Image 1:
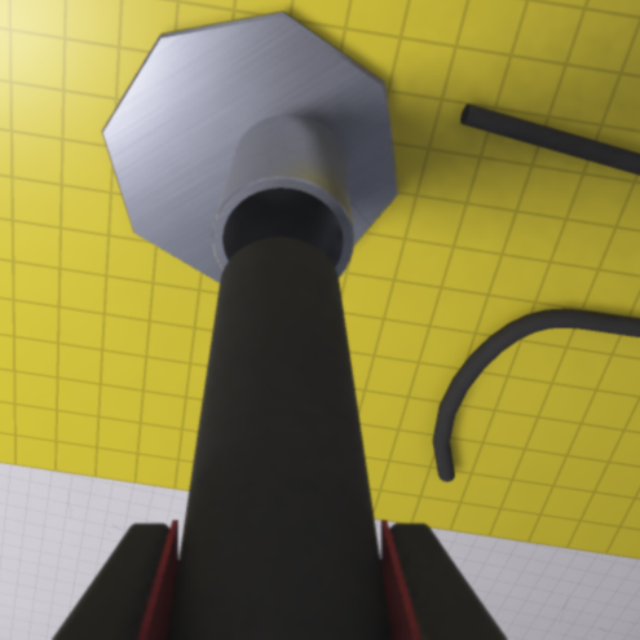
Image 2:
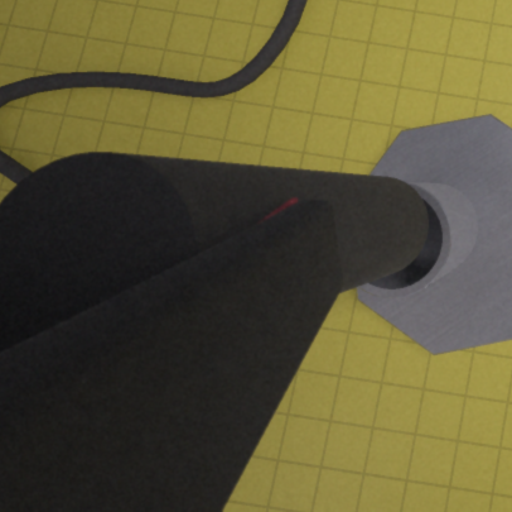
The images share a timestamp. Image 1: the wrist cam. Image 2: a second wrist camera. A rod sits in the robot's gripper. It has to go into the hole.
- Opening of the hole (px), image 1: [282, 242]
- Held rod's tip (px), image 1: [279, 289]
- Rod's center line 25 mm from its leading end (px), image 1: [279, 368]
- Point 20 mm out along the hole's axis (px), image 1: [278, 291]
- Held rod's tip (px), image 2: [380, 225]
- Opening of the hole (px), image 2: [394, 239]
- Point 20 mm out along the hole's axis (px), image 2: [368, 246]
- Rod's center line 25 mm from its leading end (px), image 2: [335, 231]
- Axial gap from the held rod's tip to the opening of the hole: 12.3 mm
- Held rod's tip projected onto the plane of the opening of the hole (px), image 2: [395, 222]
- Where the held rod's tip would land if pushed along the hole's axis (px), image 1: [282, 259]
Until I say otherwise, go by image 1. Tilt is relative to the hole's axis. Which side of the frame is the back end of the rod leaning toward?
Right
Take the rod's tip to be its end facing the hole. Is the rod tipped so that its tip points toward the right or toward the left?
Its tip points toward the left.
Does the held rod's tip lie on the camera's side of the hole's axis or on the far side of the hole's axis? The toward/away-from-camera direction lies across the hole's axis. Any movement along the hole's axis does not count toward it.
Far side
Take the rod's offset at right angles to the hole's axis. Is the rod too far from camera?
Yes
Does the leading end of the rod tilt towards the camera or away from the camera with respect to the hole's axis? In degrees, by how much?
1° towards
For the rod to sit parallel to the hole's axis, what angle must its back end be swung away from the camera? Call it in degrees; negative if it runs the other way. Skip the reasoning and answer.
-1
